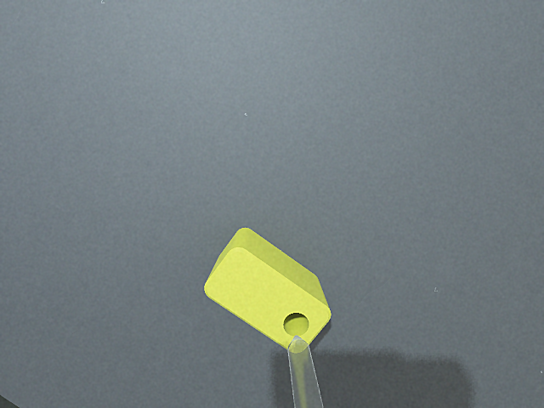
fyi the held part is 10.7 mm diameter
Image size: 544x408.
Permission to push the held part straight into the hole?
Yes. It's lined up and straight, so slide it straight in.
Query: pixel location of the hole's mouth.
(296, 324)
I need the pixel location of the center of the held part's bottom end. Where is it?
(296, 337)
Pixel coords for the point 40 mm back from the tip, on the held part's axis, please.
(307, 399)
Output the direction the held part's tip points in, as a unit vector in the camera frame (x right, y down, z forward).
[-0.03, -0.16, 0.99]
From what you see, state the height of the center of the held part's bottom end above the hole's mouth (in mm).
11.9 mm
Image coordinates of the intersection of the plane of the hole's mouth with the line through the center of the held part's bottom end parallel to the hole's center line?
(294, 324)
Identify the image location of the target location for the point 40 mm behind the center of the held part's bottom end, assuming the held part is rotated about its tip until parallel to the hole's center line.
(305, 400)
